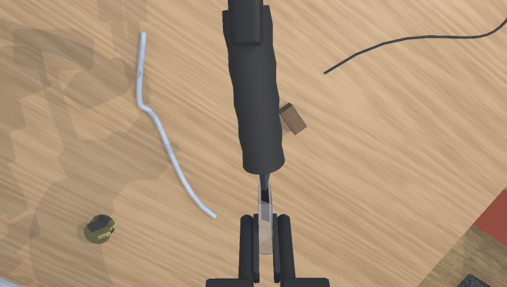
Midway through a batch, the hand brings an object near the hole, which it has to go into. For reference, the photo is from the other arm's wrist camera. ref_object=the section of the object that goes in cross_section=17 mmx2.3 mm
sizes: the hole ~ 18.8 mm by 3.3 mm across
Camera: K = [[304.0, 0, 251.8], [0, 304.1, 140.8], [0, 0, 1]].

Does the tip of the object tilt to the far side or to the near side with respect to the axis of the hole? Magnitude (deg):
6 degrees to the far side

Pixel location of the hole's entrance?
[264, 192]

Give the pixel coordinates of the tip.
[266, 180]

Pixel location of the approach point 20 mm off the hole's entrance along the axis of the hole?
[264, 147]

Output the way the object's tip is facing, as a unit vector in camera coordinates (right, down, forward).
[0.12, 0.92, 0.38]

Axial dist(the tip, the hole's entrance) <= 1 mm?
No

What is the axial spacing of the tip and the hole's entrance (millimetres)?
6.3

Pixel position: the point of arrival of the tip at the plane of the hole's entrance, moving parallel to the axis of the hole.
[266, 194]

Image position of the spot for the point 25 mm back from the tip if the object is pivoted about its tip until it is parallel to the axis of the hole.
[265, 121]
